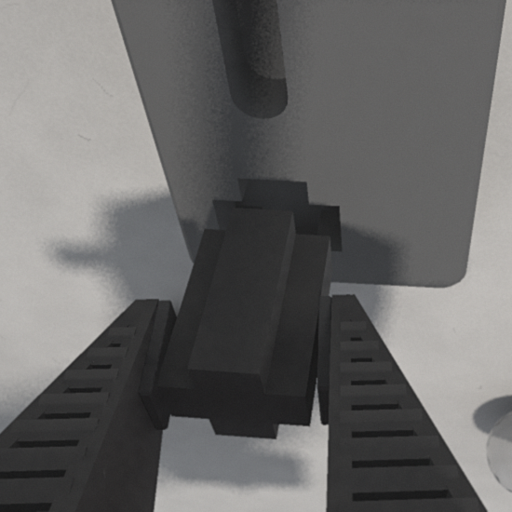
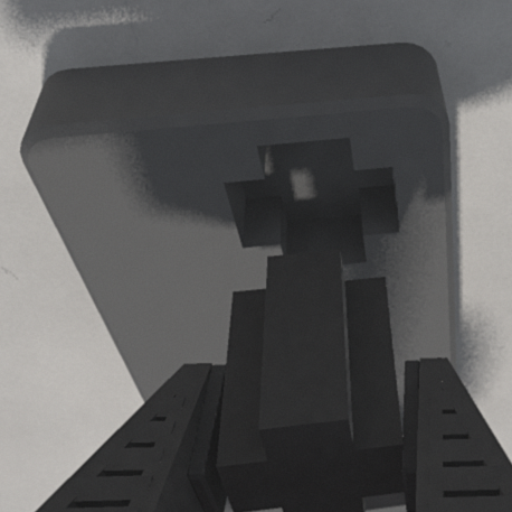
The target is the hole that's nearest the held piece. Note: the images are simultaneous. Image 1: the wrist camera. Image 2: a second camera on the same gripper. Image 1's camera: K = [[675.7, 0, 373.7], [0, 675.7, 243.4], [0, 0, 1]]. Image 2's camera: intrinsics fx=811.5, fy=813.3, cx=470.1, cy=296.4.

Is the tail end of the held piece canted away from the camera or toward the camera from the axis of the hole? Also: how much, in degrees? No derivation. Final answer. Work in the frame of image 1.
Away, 3.3°
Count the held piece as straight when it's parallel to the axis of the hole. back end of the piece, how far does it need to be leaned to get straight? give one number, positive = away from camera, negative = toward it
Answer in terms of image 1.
-3.3°
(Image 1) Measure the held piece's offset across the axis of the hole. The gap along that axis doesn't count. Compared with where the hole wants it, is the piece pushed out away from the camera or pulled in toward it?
Pulled in
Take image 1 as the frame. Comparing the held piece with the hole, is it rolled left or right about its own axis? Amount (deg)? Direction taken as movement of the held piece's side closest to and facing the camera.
Right, 0.7°
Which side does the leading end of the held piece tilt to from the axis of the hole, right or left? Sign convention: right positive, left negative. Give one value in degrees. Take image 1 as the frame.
-0.8
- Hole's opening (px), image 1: (279, 226)
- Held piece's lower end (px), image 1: (270, 250)
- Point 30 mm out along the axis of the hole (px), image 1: (253, 334)
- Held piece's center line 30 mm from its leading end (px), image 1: (240, 384)
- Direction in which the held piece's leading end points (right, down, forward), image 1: [0.08, -0.77, 0.63]
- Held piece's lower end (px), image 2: (314, 308)
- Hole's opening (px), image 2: (316, 208)
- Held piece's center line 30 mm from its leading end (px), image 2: (316, 454)
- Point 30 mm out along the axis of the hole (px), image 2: (319, 339)
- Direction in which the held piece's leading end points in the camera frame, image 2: [-0.15, -0.68, 0.72]
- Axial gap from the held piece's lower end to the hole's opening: 15 mm
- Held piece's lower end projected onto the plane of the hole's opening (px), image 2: (313, 246)
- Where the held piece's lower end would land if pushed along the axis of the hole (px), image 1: (282, 198)
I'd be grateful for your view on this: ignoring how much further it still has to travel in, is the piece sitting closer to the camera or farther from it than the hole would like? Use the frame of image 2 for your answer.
farther
